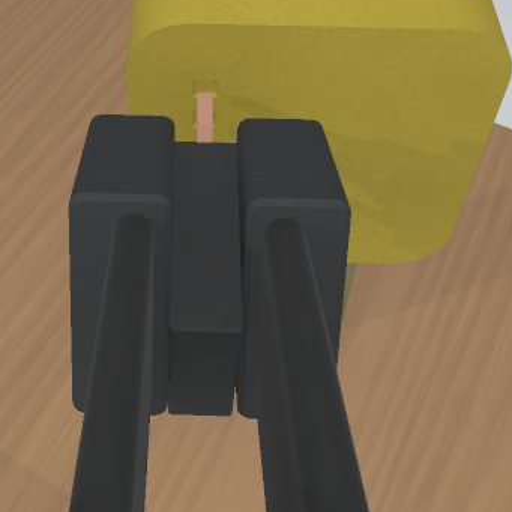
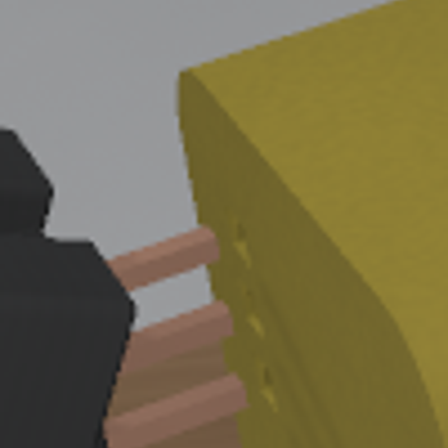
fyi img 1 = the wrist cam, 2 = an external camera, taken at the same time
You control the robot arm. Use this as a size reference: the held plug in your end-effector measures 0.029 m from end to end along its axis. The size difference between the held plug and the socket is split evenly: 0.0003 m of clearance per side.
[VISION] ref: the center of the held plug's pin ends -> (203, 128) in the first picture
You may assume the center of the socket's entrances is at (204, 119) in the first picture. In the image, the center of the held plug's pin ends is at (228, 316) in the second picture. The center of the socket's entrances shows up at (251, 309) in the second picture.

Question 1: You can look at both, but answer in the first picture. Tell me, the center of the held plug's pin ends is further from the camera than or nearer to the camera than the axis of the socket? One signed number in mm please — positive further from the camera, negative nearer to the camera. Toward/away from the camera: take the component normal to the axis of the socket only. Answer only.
0.0
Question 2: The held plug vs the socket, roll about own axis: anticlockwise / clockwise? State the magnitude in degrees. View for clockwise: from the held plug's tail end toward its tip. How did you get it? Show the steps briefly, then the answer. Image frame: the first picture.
Across its tip, its midline runs from (196, 128) to (210, 129)
Matched to the socket, that would run from (196, 128) to (210, 129)
So it's rolled about 0°
Final answer: 0°
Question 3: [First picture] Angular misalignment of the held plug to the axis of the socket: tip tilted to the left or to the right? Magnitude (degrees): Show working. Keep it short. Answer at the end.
Tip at (203, 128)
20 mm back along its center line: (202, 286)
If it were straight, that would be at (202, 286)
The difference has a component of 0.0 px to the left
At about 10.44 px/mm, that's 0.0 / 10.44 = 0.0 mm
Its tail end leans asin(0.0 / 20) = 0° that way
Final answer: 0°
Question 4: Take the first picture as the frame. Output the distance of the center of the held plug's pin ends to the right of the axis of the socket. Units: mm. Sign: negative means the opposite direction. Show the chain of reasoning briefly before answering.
Tip at (203, 128), socket at (204, 119)
Gap along the axis ≈ 1.4 mm
Pushed straight in, it lands at (203, 119)
Its miss has a component of 0.9 px to the left
Scale that way ≈ 8.92 px/mm
Offset = 0.9 / 8.92 = 0.1 mm
Final answer: -0.1
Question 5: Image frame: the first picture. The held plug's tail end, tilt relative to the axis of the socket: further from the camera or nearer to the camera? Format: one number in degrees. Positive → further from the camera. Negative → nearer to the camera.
0
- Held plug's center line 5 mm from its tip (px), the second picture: (143, 347)
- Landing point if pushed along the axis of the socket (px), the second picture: (251, 308)
